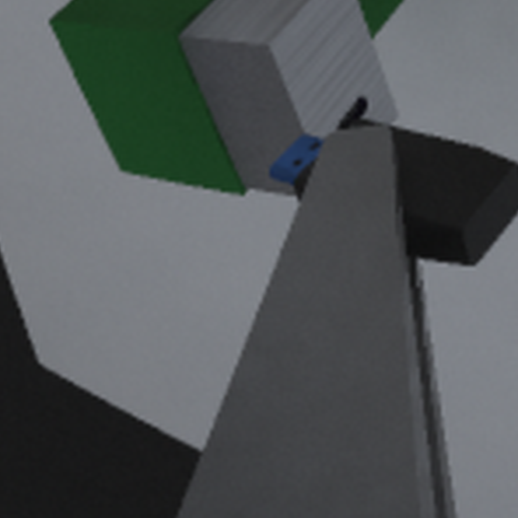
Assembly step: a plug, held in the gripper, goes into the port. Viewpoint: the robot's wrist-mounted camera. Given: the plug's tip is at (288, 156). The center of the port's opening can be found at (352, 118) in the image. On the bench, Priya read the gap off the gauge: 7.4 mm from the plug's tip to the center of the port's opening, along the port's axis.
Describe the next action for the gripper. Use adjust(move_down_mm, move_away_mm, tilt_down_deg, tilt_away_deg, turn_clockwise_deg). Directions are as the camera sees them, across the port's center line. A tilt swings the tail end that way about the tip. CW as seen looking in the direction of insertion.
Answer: adjust(-6.3, 24.3, -7, 2, -2)
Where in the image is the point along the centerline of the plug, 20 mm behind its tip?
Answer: (417, 193)
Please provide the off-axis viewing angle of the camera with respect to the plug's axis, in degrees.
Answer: 52
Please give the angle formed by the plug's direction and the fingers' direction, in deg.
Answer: 58
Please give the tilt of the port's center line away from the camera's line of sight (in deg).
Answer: 56
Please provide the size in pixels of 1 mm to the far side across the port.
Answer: 3.8
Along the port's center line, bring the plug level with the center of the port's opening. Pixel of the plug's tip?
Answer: (243, 149)
